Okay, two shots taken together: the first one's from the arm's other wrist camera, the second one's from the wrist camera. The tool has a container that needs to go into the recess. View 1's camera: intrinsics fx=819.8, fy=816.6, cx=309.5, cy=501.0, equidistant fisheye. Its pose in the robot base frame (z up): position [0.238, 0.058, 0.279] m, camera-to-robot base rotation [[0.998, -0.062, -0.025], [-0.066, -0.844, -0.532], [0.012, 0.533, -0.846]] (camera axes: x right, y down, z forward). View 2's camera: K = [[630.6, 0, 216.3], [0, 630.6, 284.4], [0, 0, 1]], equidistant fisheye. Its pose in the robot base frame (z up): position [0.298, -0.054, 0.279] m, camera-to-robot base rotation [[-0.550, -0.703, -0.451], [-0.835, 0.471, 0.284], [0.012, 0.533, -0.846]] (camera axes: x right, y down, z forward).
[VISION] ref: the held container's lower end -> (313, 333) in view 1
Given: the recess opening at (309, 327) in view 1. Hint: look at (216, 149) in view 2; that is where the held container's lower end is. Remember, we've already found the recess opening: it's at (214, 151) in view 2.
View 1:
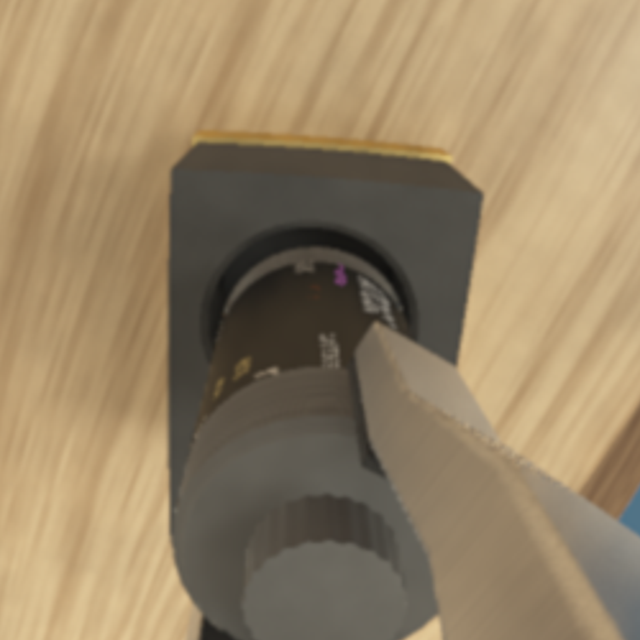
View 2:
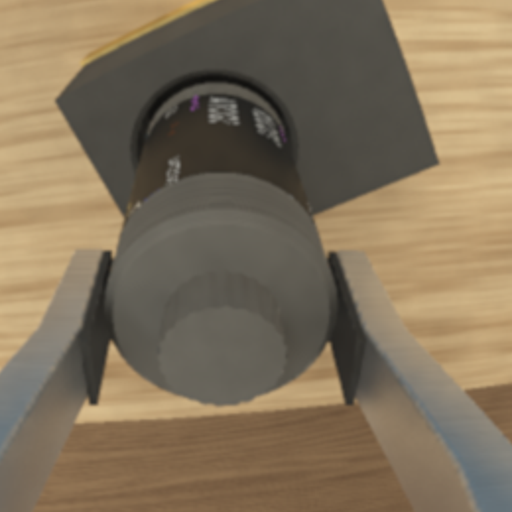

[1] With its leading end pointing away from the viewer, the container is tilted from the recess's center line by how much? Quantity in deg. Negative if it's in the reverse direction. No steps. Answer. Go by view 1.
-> 0.0
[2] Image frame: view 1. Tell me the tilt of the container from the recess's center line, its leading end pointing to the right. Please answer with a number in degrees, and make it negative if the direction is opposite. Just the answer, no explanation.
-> 0.0
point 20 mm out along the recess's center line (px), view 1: (310, 355)
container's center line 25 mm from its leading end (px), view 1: (314, 370)
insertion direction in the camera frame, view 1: [-0.01, -0.53, 0.85]
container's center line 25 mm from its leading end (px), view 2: (216, 177)
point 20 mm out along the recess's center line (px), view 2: (215, 173)
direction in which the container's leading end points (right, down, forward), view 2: [-0.01, -0.53, 0.85]
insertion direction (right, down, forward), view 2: [-0.01, -0.53, 0.85]
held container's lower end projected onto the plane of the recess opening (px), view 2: (215, 148)
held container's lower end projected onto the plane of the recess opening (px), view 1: (313, 331)
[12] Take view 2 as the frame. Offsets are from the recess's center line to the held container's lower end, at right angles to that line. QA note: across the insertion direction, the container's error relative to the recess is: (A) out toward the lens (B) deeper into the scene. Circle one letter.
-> A
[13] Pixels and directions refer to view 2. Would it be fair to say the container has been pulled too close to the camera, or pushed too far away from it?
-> pulled
